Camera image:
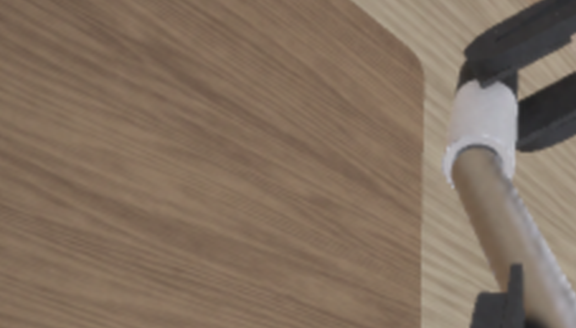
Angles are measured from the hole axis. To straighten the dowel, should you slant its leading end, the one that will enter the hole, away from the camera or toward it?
toward
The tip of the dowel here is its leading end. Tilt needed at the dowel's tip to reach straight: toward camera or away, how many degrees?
Toward, 6°
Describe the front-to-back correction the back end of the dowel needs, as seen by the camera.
Leaning away from the camera
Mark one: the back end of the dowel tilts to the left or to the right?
right
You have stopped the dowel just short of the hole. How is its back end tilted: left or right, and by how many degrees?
Right, 15°
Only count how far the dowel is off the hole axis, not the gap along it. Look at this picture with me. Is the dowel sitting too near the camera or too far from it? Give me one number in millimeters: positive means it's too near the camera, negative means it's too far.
+5.0 mm
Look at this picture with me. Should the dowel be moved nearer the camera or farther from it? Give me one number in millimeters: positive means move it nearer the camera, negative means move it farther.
-5.0 mm
